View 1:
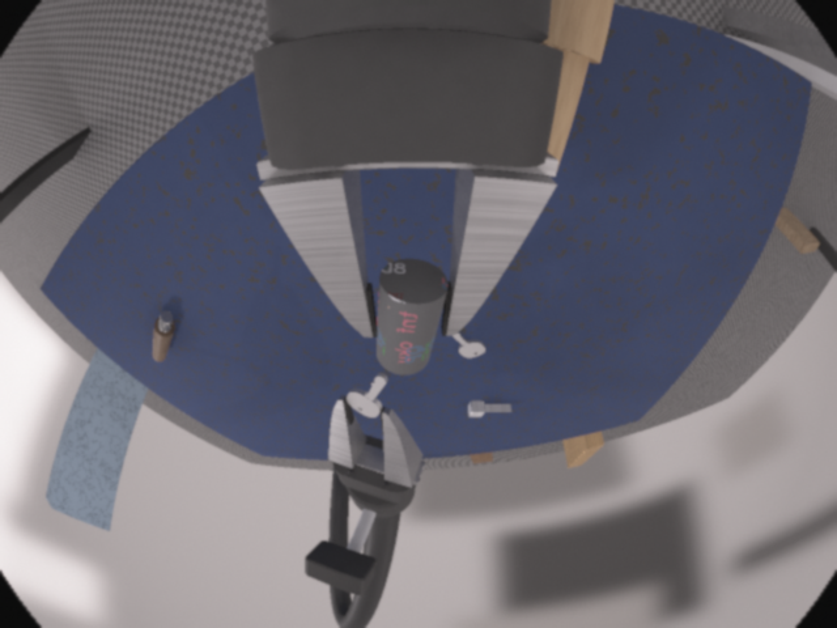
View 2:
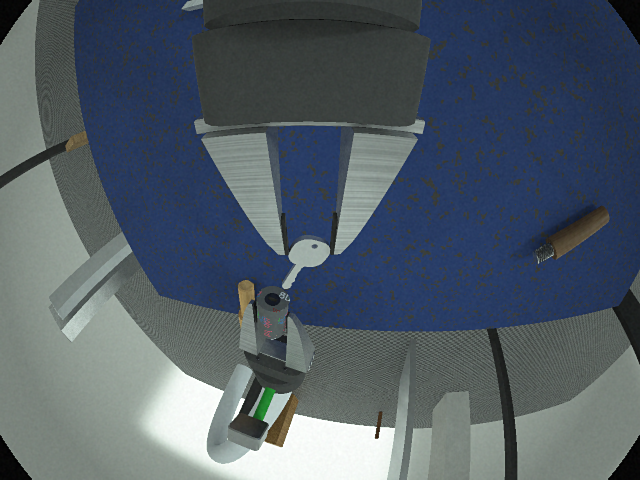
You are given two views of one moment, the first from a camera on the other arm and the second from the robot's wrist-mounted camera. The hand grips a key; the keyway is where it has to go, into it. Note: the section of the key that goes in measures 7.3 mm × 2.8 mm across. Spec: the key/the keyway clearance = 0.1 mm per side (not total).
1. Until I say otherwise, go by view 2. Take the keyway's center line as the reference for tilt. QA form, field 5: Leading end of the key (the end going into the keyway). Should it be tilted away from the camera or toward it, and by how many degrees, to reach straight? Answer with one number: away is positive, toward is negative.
-3°

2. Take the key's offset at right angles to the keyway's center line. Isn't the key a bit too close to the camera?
Yes

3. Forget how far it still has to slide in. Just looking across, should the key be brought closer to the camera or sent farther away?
farther away

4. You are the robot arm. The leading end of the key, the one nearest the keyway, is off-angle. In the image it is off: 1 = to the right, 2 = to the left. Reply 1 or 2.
2

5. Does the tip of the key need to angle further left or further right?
Further right

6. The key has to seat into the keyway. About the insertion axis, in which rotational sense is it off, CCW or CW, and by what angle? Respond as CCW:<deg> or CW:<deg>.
CCW:25

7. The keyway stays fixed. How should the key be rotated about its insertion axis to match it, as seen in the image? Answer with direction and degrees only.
clockwise 25 degrees

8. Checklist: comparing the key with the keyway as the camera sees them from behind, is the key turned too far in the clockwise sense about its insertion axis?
No

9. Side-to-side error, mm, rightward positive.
9.0 mm
